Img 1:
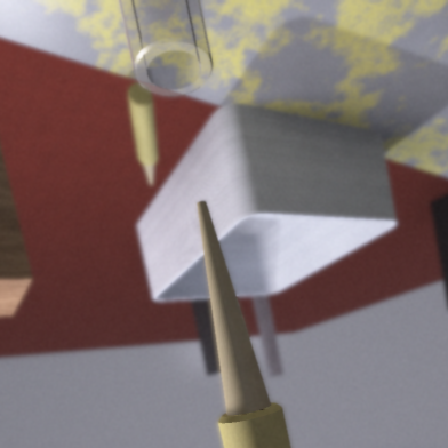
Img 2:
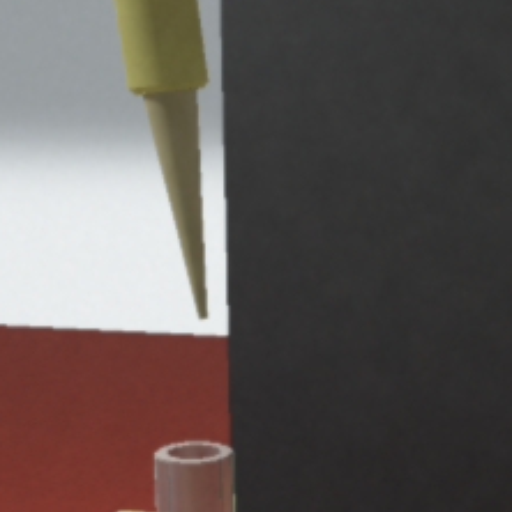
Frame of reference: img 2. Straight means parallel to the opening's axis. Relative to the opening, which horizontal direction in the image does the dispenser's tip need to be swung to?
Left

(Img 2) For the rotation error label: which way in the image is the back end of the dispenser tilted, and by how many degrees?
Left, 7°

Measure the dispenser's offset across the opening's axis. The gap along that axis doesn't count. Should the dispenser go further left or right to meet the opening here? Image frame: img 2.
left

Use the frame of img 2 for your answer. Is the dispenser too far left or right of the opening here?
right

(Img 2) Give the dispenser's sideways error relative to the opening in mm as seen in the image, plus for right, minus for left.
+2.4 mm

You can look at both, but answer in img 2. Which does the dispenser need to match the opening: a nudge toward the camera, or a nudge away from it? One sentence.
It needs a nudge toward the camera.

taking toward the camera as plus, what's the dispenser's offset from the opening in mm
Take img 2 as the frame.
-0.8 mm

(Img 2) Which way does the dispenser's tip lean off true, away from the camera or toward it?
Away

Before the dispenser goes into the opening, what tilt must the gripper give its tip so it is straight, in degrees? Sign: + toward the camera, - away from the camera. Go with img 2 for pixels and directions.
+3°

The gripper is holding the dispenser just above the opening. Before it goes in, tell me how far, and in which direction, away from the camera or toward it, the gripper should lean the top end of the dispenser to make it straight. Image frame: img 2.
3 degrees, away from the camera
